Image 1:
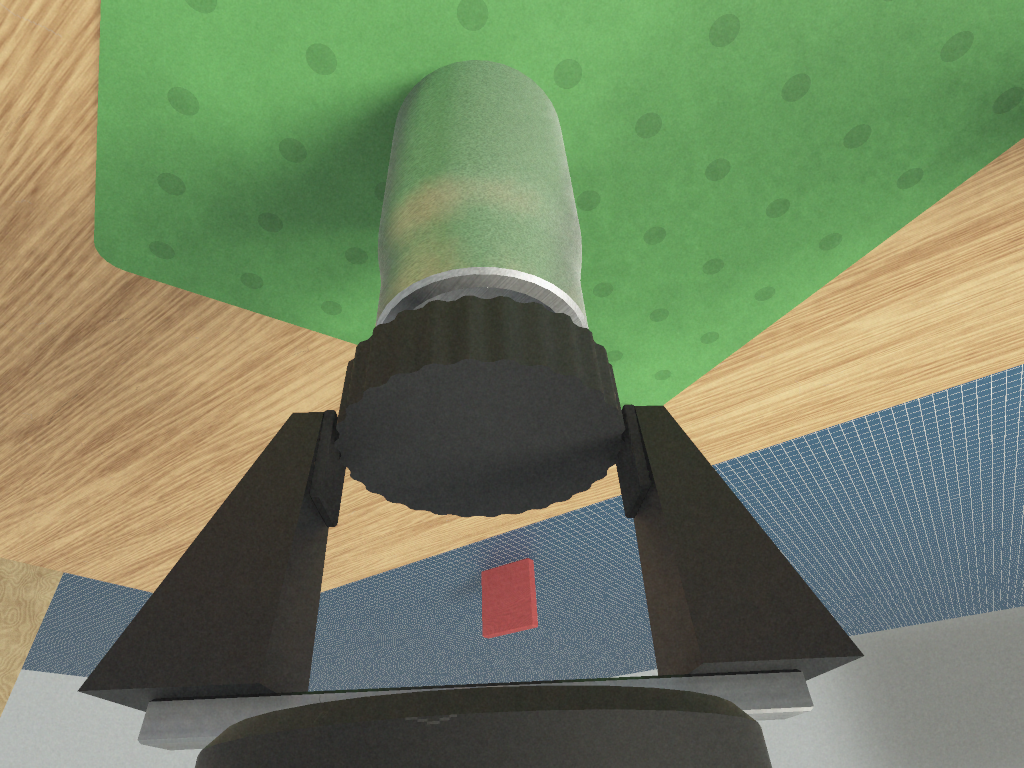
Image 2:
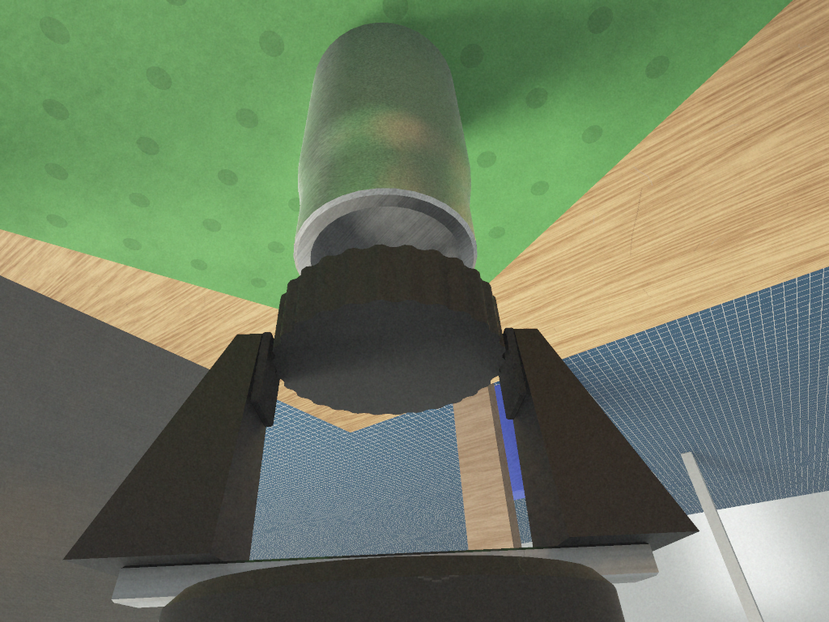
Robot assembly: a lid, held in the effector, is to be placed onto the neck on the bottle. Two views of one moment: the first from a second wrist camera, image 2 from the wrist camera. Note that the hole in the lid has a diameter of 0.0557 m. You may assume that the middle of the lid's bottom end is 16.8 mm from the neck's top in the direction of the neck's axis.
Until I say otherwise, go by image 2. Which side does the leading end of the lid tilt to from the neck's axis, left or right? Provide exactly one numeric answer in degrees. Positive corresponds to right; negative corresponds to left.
0

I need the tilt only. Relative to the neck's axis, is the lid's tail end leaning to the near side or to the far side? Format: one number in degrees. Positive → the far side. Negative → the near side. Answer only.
+2

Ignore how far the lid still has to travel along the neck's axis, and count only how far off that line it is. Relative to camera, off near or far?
Far

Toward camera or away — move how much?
4.6 mm toward the camera.

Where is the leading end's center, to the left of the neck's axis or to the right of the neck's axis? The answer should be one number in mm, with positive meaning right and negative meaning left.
+0.6
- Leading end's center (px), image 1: [481, 394]
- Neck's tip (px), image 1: [482, 352]
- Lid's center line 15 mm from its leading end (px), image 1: [482, 449]
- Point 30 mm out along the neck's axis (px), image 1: [485, 453]
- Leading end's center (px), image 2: [389, 319]
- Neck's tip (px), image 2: [386, 265]
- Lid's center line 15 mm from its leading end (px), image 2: [390, 365]
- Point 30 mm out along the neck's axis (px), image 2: [387, 349]
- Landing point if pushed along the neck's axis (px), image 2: [388, 275]
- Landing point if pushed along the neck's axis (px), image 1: [480, 340]

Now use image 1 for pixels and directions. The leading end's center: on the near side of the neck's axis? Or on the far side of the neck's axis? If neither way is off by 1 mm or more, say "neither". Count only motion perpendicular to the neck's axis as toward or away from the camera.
Near side

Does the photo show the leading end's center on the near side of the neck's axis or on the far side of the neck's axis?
Near side
